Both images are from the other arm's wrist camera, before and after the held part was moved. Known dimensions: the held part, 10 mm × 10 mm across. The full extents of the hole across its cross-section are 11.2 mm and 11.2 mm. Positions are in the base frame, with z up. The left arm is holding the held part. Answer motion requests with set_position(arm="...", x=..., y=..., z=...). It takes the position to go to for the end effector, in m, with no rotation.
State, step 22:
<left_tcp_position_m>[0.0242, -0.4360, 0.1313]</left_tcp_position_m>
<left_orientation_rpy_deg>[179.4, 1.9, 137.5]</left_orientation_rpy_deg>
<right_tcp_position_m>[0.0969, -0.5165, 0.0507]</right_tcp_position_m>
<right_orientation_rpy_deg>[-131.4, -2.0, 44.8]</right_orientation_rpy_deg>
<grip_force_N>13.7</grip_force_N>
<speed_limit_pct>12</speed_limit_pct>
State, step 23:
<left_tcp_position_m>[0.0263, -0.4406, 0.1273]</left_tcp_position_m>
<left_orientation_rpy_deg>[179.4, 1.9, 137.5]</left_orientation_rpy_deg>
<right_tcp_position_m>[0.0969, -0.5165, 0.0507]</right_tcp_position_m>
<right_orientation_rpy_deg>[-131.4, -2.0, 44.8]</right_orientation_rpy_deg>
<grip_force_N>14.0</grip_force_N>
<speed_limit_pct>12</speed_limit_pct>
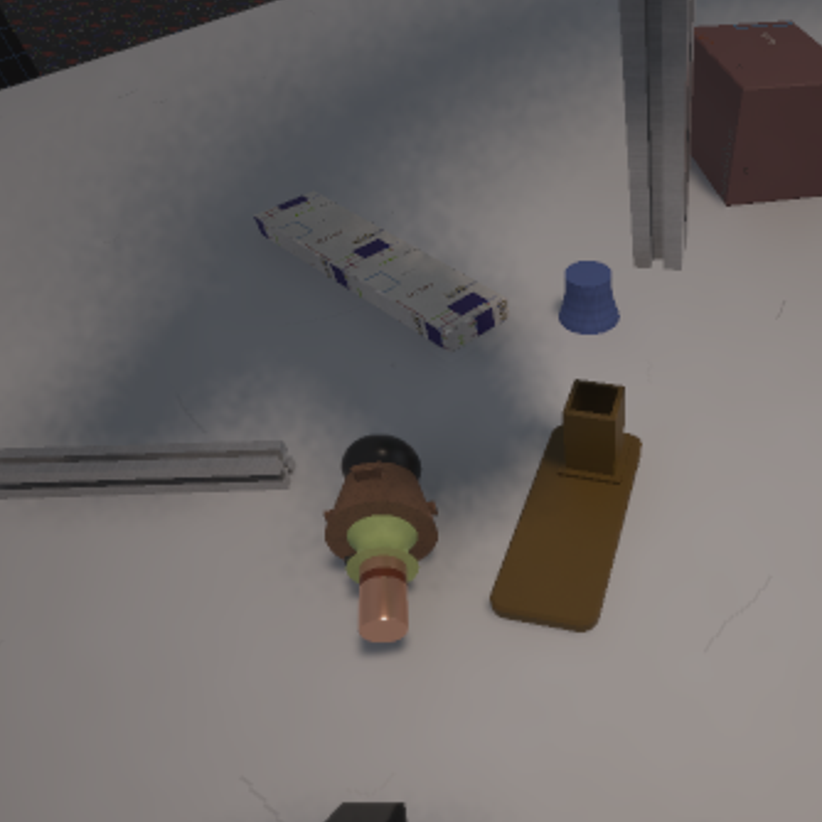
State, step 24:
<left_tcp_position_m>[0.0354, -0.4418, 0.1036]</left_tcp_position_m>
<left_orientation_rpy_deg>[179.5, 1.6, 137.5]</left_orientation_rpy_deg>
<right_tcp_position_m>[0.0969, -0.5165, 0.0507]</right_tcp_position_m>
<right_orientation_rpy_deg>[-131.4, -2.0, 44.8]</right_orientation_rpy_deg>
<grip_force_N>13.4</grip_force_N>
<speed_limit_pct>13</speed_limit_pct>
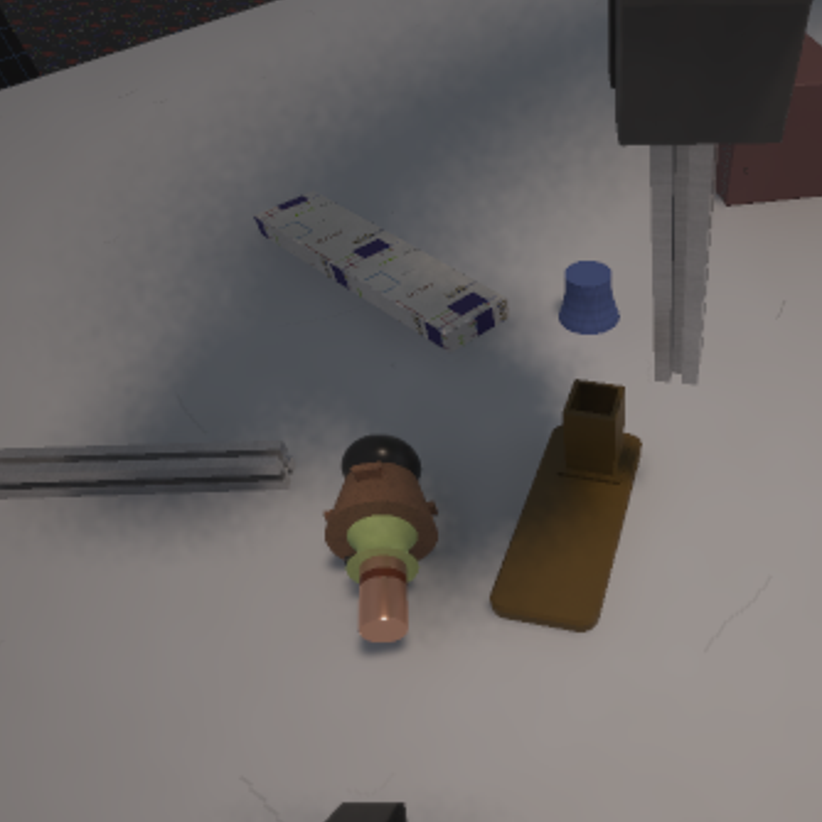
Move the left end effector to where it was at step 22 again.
set_position(arm="left", x=0.0242, y=-0.4360, z=0.1313)
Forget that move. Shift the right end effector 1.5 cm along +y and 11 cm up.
set_position(arm="right", x=0.0969, y=-0.5015, z=0.1607)
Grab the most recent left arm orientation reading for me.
[179.5, 1.6, 137.5]
